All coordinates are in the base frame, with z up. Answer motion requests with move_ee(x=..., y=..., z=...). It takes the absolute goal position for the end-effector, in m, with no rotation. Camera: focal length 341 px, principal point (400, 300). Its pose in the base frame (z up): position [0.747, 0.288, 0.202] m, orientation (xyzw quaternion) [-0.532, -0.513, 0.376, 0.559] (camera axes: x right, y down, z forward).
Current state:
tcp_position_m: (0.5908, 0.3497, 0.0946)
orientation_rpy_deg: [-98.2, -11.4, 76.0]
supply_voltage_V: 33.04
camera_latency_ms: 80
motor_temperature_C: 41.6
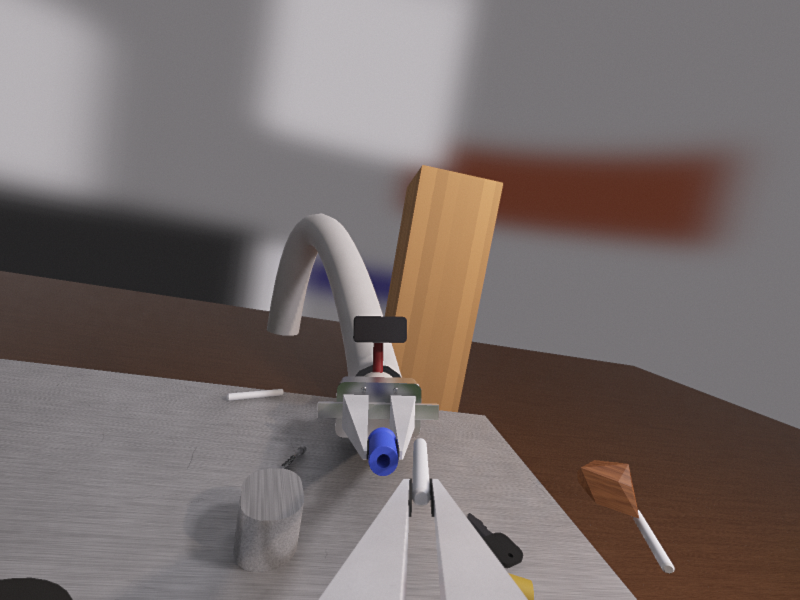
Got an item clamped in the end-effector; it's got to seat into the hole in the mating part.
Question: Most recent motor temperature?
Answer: 41.6 C
